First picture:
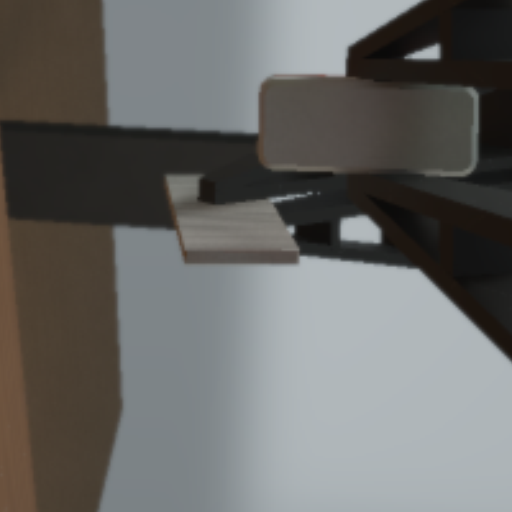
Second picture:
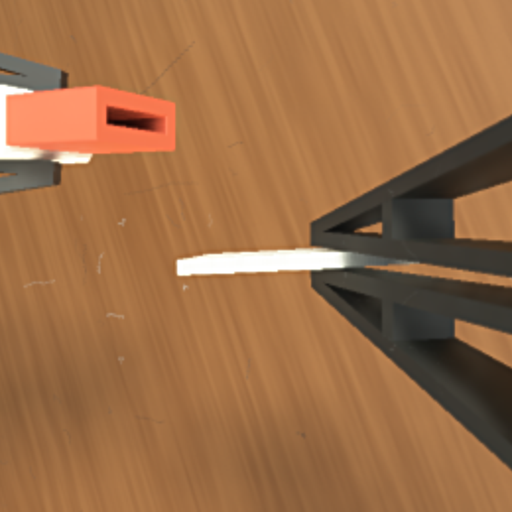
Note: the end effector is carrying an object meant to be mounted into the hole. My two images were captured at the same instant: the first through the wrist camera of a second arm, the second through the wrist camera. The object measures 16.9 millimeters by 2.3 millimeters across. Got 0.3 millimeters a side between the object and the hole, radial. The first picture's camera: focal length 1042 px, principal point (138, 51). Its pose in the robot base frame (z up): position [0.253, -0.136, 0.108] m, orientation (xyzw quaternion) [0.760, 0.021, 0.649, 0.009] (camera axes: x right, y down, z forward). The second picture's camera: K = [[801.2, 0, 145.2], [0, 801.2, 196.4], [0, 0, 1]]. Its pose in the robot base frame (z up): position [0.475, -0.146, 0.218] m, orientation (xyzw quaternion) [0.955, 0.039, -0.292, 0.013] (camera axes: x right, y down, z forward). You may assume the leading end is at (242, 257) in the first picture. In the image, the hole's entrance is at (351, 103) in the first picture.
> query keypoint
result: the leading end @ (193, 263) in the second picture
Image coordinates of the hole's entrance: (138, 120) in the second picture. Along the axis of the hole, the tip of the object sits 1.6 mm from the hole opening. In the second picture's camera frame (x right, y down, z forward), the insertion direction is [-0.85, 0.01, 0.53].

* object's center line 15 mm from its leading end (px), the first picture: (229, 225)
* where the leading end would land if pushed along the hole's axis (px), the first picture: (242, 260)
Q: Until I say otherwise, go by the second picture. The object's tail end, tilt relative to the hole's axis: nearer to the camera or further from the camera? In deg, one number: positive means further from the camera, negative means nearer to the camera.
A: 10
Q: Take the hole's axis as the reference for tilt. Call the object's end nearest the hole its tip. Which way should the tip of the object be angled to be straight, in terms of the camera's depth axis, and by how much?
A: Away from the camera, 10°
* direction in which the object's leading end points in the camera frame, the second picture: [-0.92, 0.08, 0.38]
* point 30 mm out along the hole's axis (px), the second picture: (323, 107)
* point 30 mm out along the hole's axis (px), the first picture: (338, 82)
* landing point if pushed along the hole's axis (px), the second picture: (185, 263)
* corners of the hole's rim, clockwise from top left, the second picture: (106, 105), (167, 116), (167, 133), (106, 124)
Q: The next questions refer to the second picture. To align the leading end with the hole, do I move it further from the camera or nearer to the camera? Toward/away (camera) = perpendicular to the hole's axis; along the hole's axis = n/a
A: nearer
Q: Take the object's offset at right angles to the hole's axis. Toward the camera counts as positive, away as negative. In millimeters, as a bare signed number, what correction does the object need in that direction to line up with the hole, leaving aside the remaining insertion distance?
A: 14.5
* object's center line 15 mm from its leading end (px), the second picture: (280, 259)
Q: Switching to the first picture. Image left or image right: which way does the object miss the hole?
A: Image left
